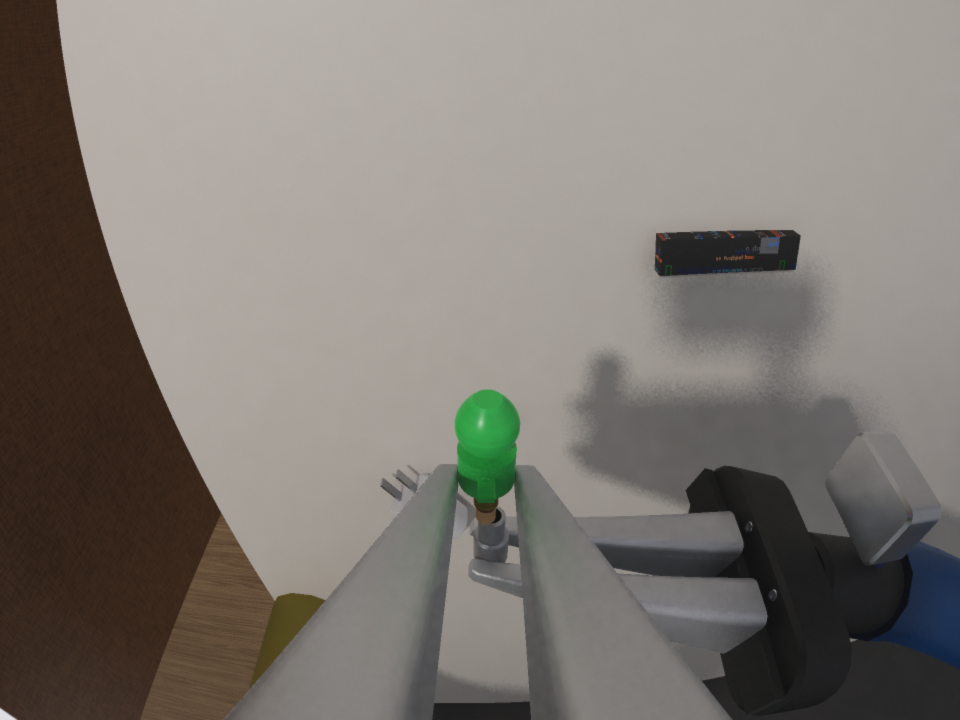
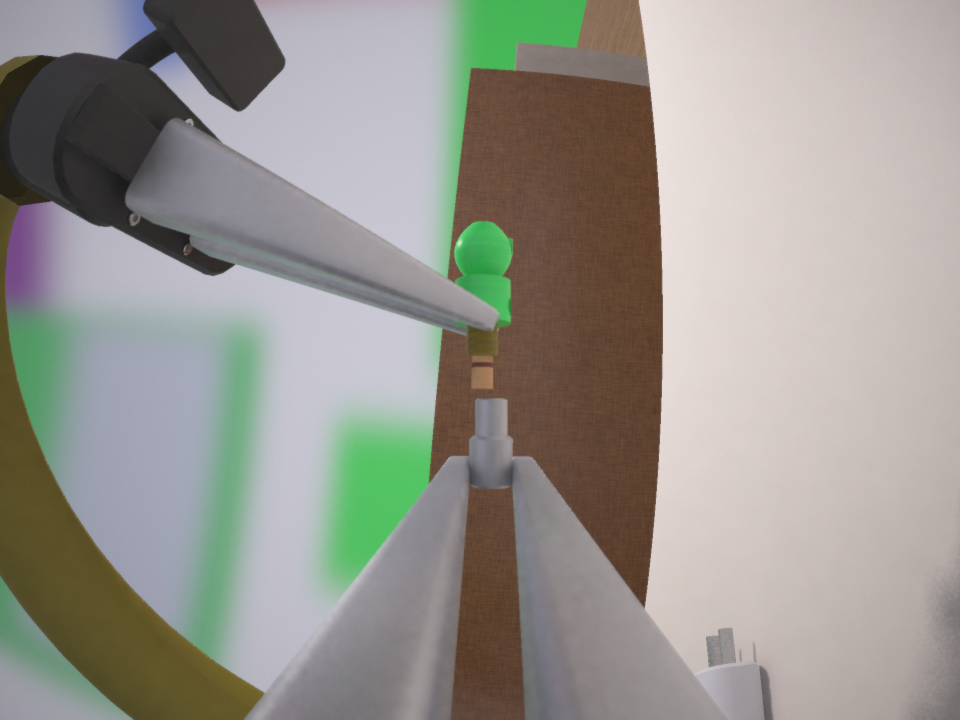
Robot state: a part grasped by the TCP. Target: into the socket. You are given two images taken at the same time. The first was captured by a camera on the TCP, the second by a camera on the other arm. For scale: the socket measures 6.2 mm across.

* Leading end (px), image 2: [482, 389]
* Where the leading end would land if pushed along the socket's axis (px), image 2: [482, 399]
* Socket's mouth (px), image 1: [491, 515]
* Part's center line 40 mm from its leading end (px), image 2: [483, 249]
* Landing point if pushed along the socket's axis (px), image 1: [485, 522]
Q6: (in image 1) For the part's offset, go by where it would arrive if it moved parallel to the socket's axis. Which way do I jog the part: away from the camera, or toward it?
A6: away
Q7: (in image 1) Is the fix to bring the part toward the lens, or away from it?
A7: Away from the lens, 3 mm.
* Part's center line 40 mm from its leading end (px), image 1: [487, 421]
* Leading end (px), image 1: [485, 516]
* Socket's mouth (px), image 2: [491, 398]
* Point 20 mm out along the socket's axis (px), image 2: [491, 326]
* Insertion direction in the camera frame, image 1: [0.00, 0.80, 0.60]
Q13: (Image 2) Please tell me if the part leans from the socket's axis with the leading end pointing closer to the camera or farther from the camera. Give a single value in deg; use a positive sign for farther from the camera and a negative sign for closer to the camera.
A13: 0
